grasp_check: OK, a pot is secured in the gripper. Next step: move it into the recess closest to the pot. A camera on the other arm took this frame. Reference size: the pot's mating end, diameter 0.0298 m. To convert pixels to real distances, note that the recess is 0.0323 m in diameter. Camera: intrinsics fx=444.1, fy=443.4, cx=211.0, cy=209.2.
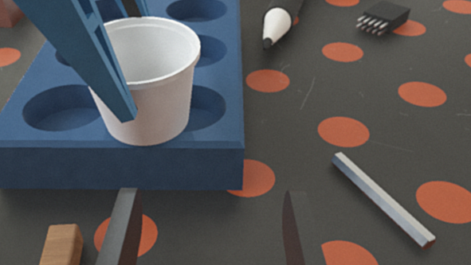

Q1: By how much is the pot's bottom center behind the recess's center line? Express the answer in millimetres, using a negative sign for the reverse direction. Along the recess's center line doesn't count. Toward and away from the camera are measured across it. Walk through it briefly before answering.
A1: Bottom at (147, 118), recess at (184, 106)
Gap along the axis ≈ 1.1 mm
Pushed straight in, it lands at (148, 120)
Its miss has a component of 10.9 px toward the viewer
Scale that way ≈ 1.52 px/mm
Offset = 10.9 / 1.52 = 7.2 mm
Answer: -7.2
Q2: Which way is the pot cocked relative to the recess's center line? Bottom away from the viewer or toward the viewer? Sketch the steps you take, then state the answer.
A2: Bottom at (147, 118)
20 mm back along its center line: (139, 69)
If it were straight, that would be at (140, 67)
The difference has a component of 1.8 px toward the viewer
At about 1.49 px/mm, that's 1.8 / 1.49 = 1.2 mm
Its rear end leans asin(1.2 / 20) = 3° that way, so its bottom points away from the viewer
Answer: Away
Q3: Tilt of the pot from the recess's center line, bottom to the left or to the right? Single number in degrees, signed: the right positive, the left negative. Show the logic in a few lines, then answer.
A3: Bottom at (147, 118)
20 mm back along its center line: (139, 69)
If it were straight, that would be at (140, 67)
The difference has a component of 0.6 px to the left
At about 3.04 px/mm, that's 0.6 / 3.04 = 0.2 mm
Its rear end leans asin(0.2 / 20) = 1° that way, so its bottom points to the right
Answer: 1
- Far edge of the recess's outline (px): (180, 84)
